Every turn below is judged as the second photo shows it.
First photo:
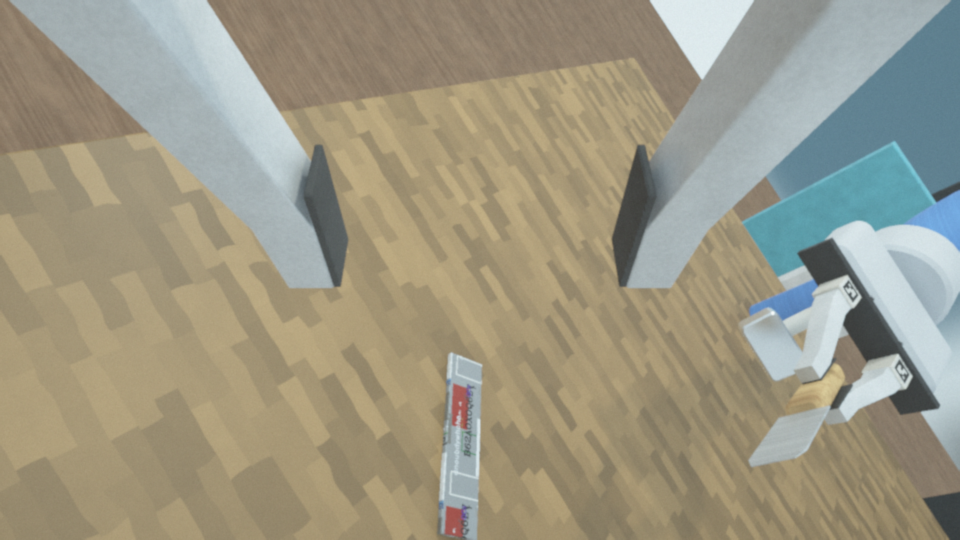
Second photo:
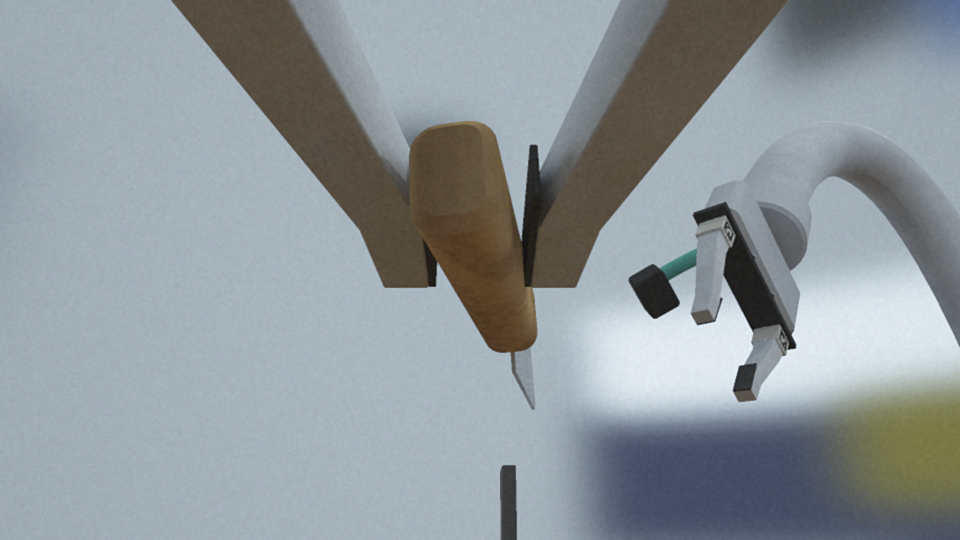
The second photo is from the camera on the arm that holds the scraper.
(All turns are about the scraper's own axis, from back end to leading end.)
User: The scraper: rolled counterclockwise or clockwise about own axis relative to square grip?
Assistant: Counterclockwise
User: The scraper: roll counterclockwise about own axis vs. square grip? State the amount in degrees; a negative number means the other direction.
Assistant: 3
